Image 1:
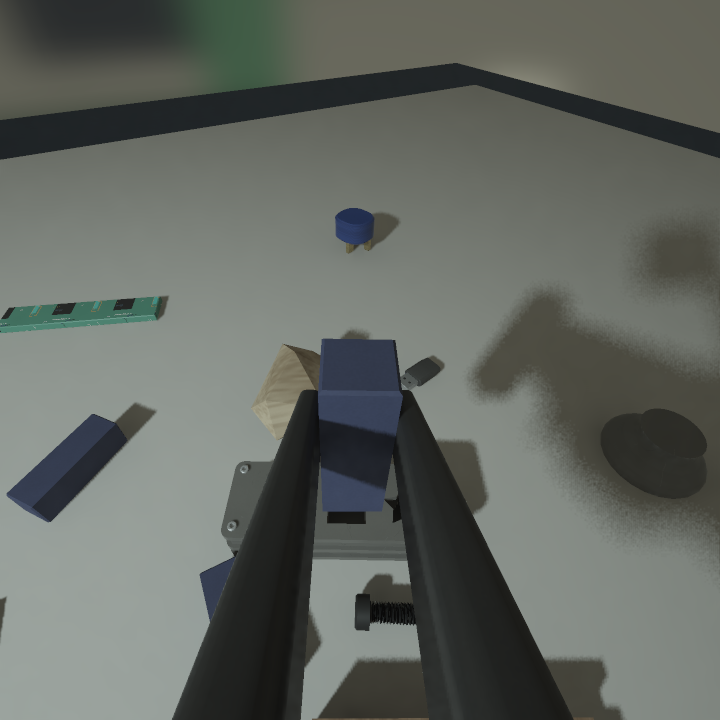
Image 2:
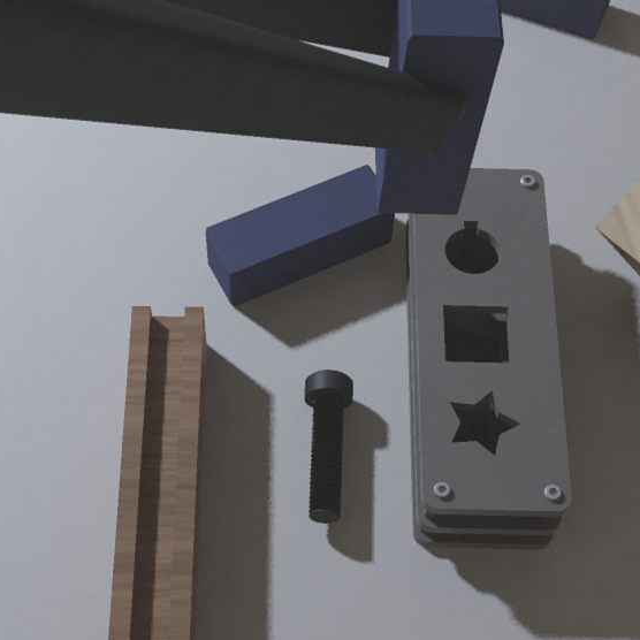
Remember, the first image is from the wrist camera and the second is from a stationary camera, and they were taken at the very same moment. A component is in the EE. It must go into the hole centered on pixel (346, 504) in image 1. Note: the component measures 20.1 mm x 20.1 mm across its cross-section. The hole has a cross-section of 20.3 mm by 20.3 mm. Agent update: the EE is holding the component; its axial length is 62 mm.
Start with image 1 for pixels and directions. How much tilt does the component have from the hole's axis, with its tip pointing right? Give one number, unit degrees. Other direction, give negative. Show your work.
Tip at (351, 485)
50 mm back along its center line: (357, 393)
If it were straight, that would be at (354, 397)
The difference has a component of 3.1 px right
At about 3.7 px/mm, that's 3.1 / 3.7 = 0.8 mm
Its upper end leans asin(0.8 / 50) = 1° that way, so its tip points left
=> -1
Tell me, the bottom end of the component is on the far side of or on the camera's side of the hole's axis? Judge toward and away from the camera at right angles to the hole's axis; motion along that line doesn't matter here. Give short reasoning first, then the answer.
Image 1: tip at (351, 485), hole at (346, 504)
Image 2: tip at (415, 183), hole at (477, 333)
Let g be the gap along the axis, d the offset away from image 1's camera, and s the offset to the right in image 1
s ≈ 2.0 mm
In image 1 it looks 6.5 mm out along the axis: 0.41 g + 0.91 d - 0.01 s = 6.5
In image 2 it looks 32.7 mm out along the axis: 0.54 g + 0.23 d - 0.81 s = 32.7
Solving: g = 74.9 mm, d = -26.6 mm
=> Camera's side
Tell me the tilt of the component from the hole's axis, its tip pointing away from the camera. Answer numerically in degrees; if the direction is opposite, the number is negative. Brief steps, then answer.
Tip at (351, 485)
50 mm back along its center line: (357, 393)
If it were straight, that would be at (354, 397)
The difference has a component of 4.5 px away from the camera
At about 2.89 px/mm, that's 4.5 / 2.89 = 1.6 mm
Its upper end leans asin(1.6 / 50) = 2° that way, so its tip points towards the camera
=> -2
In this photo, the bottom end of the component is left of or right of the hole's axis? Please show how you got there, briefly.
Tip at (351, 485), hole at (346, 504)
Gap along the axis ≈ 74.8 mm
Pushed straight in, it lands at (349, 557)
Its miss has a component of 3.9 px right
Scale that way ≈ 1.95 px/mm
Offset = 3.9 / 1.95 = 2.0 mm
=> Right
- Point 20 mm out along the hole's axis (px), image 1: (347, 487)
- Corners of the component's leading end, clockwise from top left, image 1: (327, 462), (376, 462), (379, 510), (325, 510)
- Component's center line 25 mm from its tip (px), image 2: (429, 118)
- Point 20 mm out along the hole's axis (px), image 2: (487, 298)
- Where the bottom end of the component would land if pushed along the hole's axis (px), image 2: (390, 337)
